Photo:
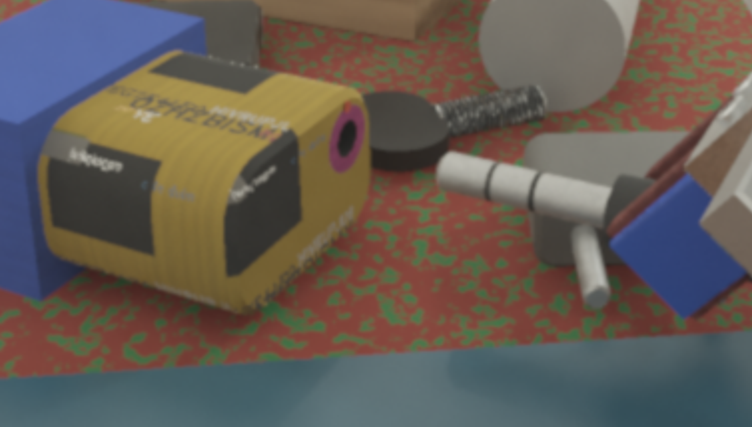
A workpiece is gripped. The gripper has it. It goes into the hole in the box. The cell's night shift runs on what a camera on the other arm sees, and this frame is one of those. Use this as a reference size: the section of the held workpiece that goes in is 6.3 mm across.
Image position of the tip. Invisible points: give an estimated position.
[442, 170]
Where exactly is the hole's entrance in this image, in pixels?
[347, 138]
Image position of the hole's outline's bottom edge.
[342, 157]
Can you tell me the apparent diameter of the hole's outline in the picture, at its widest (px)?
39 px
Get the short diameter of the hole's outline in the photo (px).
18 px
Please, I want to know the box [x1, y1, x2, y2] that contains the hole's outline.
[337, 119, 357, 157]
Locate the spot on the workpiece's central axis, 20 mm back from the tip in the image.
[556, 196]
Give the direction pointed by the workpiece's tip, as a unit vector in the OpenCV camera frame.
[-0.91, -0.15, 0.39]
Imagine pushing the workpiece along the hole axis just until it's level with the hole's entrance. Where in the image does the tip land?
[336, 144]
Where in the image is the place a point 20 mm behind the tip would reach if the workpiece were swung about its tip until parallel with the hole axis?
[555, 197]
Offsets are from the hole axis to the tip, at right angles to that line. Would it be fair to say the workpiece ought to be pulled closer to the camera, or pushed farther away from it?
pushed
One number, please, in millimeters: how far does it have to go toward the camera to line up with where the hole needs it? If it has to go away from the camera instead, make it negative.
-3 mm
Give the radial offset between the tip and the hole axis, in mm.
4 mm
